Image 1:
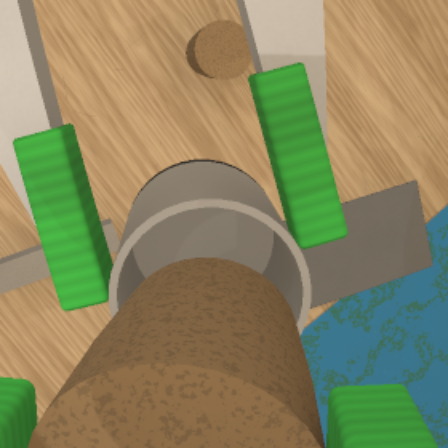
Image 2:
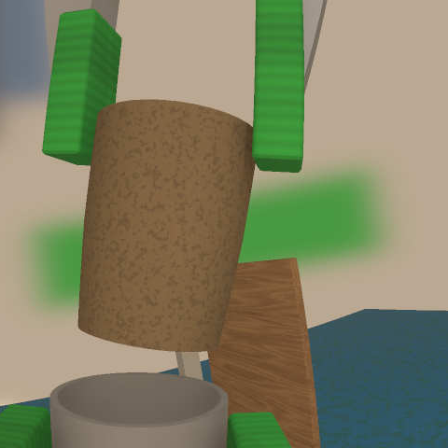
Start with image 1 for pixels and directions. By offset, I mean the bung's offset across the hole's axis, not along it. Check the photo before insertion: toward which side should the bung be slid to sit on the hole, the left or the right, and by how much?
The right, 1.0 mm
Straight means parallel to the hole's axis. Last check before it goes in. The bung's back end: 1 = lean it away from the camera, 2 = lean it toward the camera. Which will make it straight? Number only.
2
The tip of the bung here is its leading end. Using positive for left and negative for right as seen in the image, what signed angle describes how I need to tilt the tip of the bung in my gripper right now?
7°
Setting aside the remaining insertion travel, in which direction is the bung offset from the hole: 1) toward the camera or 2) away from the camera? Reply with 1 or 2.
2
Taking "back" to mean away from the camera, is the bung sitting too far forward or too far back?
too far back
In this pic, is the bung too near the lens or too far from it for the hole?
Too far
